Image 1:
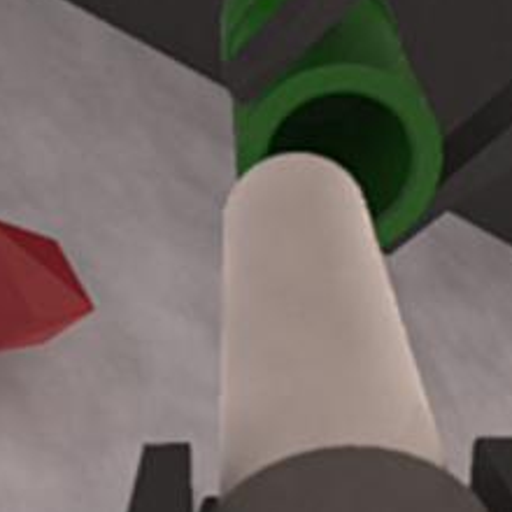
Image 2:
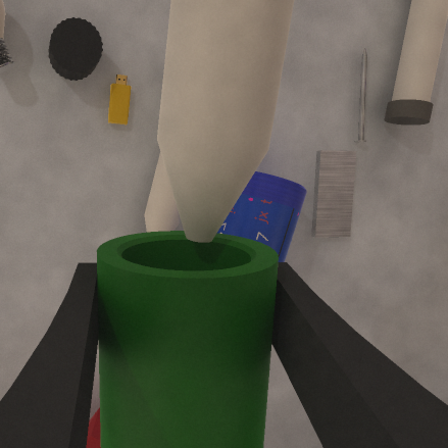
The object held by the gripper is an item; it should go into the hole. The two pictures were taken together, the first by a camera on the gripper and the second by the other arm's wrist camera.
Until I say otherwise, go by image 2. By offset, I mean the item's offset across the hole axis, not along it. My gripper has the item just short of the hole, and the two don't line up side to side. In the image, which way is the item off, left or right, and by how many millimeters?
Right, 3 mm
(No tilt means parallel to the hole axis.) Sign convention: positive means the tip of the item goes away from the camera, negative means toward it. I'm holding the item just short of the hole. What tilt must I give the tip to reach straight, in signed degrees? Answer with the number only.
-2
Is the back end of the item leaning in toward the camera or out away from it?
toward
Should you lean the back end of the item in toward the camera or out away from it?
away
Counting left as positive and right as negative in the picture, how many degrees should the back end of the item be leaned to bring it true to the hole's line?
5°
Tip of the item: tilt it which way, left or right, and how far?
5° to the right
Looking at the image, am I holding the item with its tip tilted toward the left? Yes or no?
Yes
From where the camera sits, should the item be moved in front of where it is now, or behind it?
in front
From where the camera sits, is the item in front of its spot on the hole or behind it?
behind
